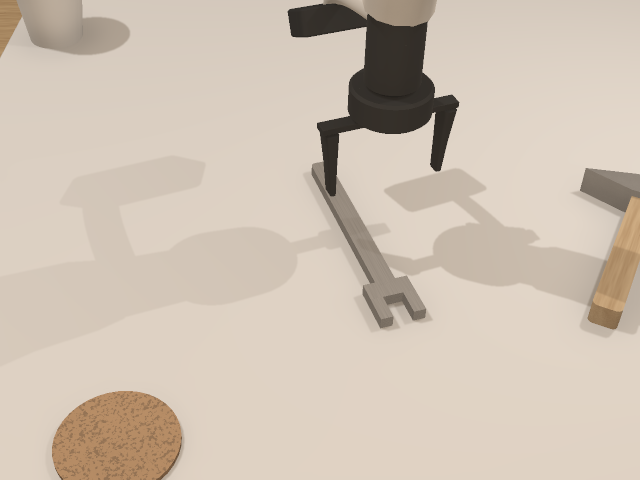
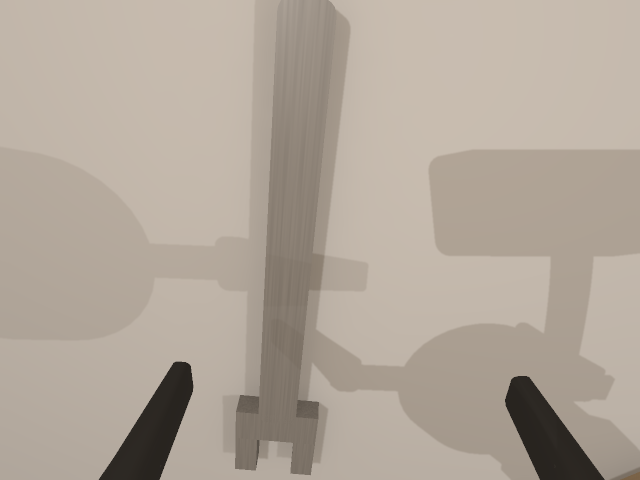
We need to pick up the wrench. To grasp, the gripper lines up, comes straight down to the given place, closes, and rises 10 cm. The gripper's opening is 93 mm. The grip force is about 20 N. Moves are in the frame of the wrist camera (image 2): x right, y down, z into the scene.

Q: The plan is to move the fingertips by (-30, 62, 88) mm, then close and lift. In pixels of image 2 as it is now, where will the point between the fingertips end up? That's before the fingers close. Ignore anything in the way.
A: (278, 446)

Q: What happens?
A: It swings in the fingers, since they grip too far from its center of mass.

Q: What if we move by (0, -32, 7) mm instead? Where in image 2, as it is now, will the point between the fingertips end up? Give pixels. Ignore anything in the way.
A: (348, 272)

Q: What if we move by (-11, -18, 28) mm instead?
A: (314, 308)

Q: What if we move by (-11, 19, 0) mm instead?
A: (312, 449)

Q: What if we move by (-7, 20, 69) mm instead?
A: (323, 374)

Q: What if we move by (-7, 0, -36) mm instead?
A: (329, 443)

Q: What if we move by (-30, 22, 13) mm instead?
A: (254, 437)
